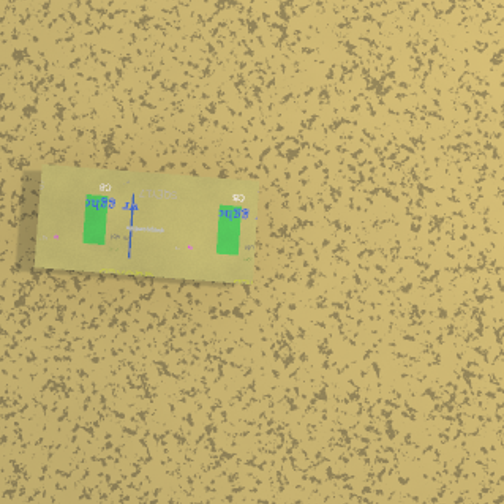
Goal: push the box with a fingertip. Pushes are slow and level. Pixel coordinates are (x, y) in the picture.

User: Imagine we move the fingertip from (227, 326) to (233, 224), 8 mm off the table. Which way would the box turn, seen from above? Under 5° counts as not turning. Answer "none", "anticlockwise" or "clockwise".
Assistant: anticlockwise

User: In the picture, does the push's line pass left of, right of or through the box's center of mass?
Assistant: Right of it

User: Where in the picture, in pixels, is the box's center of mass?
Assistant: (143, 225)
